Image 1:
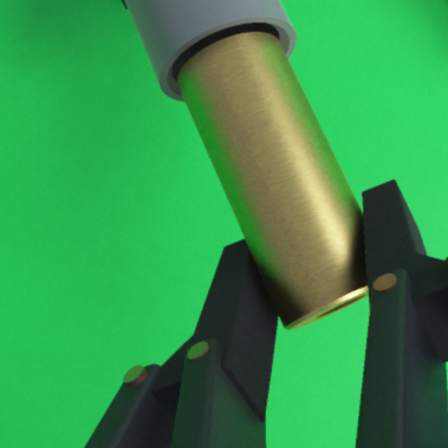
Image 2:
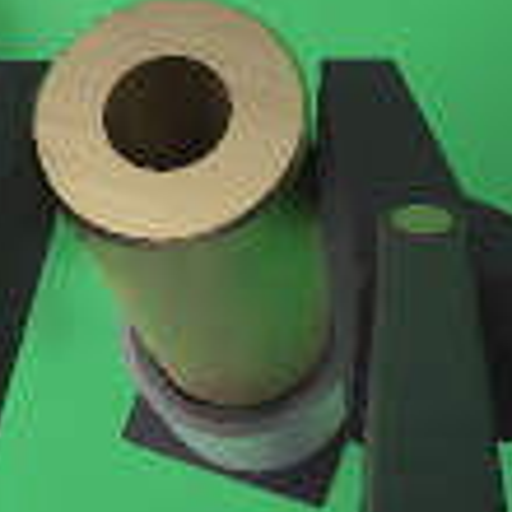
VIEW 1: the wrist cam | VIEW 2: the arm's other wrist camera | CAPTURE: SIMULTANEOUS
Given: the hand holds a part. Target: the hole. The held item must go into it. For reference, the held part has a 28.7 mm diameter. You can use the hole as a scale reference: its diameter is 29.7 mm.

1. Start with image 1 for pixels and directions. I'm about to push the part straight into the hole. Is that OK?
Yes. It's lined up and straight, so slide it straight in.
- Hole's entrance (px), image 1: (229, 63)
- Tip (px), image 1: (230, 65)
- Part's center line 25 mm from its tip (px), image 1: (268, 148)
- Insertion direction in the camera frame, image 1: [-0.41, -0.88, 0.24]
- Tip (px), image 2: (237, 316)
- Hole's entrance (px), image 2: (236, 318)
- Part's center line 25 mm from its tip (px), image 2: (218, 261)
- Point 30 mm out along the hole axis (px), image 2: (214, 257)
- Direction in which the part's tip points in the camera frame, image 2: [0.11, 0.43, 0.90]
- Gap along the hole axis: 0.5 mm
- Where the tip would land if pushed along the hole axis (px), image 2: (238, 317)
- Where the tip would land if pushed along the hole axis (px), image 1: (229, 63)
